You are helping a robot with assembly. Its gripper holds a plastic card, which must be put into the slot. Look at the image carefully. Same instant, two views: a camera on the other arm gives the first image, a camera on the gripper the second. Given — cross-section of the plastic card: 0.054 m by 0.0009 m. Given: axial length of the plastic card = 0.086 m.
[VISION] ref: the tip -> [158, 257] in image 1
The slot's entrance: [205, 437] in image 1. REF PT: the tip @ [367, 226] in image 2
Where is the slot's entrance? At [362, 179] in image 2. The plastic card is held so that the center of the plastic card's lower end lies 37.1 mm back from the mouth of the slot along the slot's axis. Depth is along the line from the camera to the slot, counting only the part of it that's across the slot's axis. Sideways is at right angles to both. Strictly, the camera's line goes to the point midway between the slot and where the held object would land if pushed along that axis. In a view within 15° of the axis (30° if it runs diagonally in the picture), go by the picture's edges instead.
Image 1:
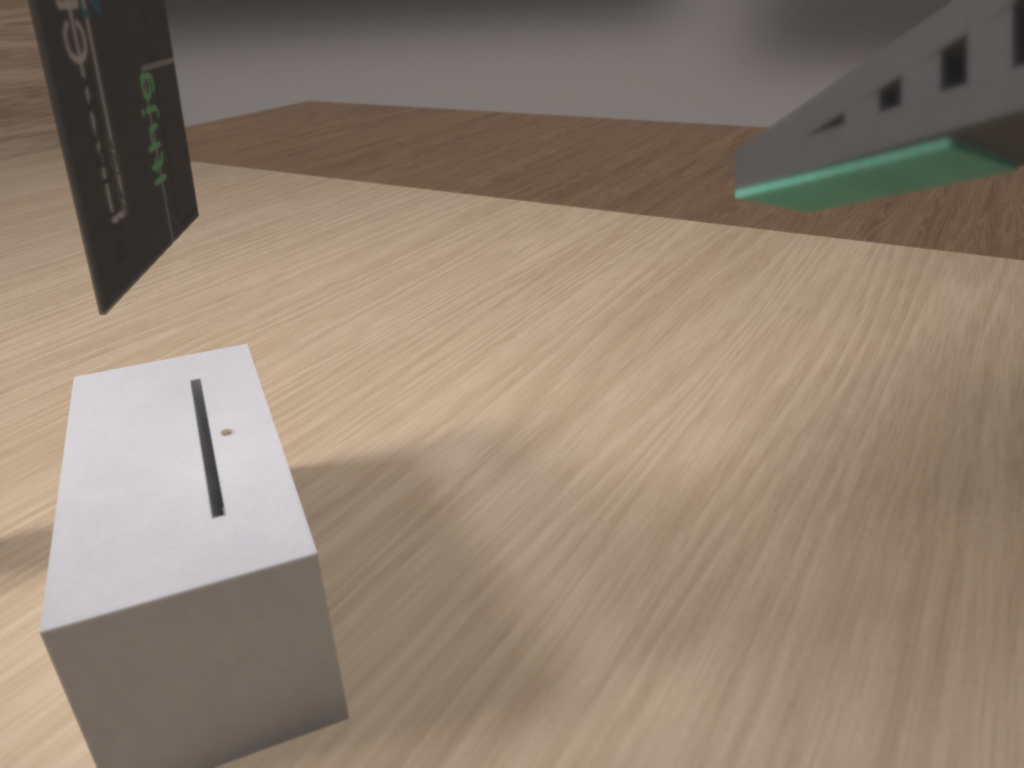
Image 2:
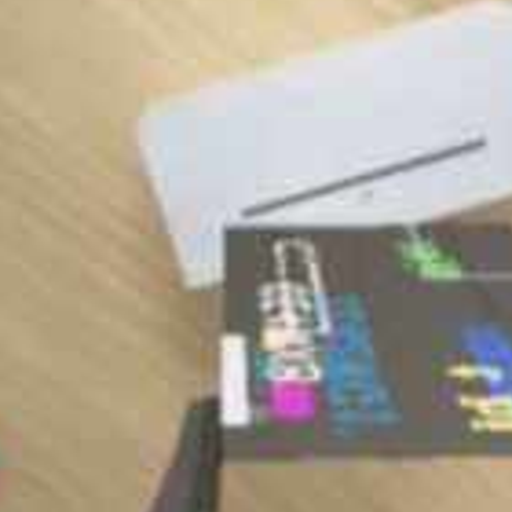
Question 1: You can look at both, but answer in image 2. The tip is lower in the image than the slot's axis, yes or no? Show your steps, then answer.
Tip at [367, 226], slot at [362, 179]
Gap along the axis ≈ 37.1 mm
Pushed straight in, it lands at [350, 182]
Its miss has a component of 3.5 px toward the bottom of the picture
Scale that way ≈ 4.48 px/mm
Offset = 3.5 / 4.48 = 0.8 mm
Answer: Yes

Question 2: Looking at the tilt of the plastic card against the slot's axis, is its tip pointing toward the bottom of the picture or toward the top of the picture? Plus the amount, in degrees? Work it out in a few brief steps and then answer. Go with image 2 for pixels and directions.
Tip at [367, 226]
50 mm back along its center line: [408, 332]
If it were straight, that would be at [402, 314]
The difference has a component of 17.9 px toward the bottom of the picture
At about 6.47 px/mm, that's 17.9 / 6.47 = 2.8 mm
Its rear end leans asin(2.8 / 50) = 3° that way, so its tip points toward the top of the picture
Answer: Up, 3 degrees

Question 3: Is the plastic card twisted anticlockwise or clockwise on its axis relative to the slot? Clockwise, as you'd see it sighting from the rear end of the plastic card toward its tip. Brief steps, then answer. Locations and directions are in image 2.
Across its tip, its midline runs from [230, 227] to [503, 224]
Matched to the slot, that would run from [237, 264] to [500, 186]
So it's rolled about 17° clockwise
Answer: Clockwise

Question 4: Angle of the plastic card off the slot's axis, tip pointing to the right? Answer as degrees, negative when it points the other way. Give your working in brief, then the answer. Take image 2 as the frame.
Tip at [367, 226]
50 mm back along its center line: [408, 332]
If it were straight, that would be at [402, 314]
The difference has a component of 6.8 px to the right
At about 6.85 px/mm, that's 6.8 / 6.85 = 1.0 mm
Its rear end leans asin(1.0 / 50) = 1° that way, so its tip points to the left
Answer: -1

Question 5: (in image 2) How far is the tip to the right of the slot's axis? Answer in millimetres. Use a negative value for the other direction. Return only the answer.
-2.7

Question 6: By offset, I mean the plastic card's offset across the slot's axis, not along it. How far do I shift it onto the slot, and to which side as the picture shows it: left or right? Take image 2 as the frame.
2.7 mm to the right

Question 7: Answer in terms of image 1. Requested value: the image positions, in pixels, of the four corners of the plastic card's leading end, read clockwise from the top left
[192, 218], [197, 218], [109, 311], [103, 312]

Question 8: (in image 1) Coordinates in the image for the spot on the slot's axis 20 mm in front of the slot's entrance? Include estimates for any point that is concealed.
[181, 343]

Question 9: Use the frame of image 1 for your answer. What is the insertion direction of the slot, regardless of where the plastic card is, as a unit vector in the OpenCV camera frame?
[0.04, 0.89, 0.46]

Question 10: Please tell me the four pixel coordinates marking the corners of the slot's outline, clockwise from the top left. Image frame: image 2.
[241, 210], [483, 138], [486, 147], [244, 219]

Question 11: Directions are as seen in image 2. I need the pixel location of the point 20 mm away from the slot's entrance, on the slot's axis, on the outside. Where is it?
[372, 200]

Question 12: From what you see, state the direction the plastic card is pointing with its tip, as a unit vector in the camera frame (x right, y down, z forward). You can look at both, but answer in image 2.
[-0.03, -0.36, 0.93]

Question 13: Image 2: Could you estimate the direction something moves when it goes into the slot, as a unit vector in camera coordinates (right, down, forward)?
[-0.01, -0.31, 0.95]

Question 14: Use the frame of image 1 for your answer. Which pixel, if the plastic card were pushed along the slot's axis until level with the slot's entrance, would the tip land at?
[206, 444]

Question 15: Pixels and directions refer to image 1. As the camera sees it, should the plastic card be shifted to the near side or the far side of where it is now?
the far side

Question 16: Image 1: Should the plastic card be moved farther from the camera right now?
Yes
